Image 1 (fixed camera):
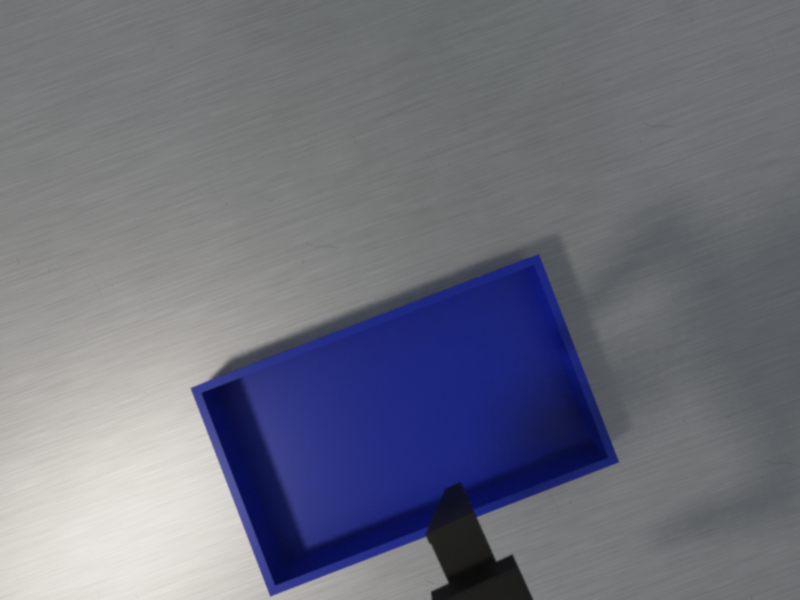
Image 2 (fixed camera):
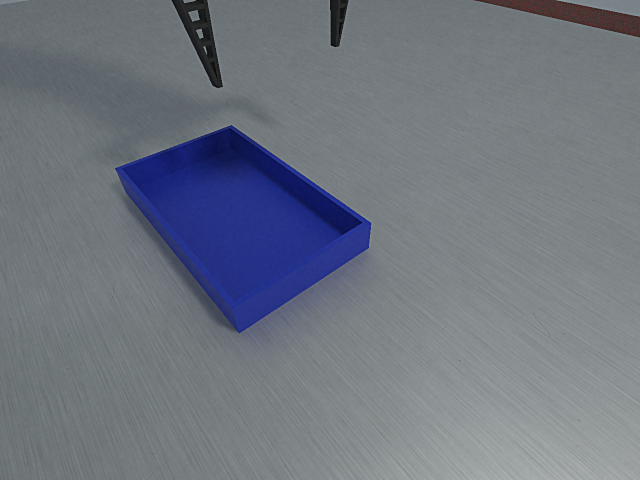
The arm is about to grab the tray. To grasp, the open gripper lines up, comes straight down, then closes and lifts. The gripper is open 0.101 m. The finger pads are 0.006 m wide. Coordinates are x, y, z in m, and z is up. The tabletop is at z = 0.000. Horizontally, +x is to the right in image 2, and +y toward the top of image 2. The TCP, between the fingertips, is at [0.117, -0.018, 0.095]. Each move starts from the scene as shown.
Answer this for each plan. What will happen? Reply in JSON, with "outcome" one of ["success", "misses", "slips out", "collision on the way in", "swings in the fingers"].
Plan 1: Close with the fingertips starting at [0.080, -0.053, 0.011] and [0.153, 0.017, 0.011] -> {"outcome": "success"}
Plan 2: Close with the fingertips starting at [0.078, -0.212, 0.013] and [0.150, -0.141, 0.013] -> {"outcome": "misses"}
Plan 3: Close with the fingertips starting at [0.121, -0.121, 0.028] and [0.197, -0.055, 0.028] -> {"outcome": "misses"}
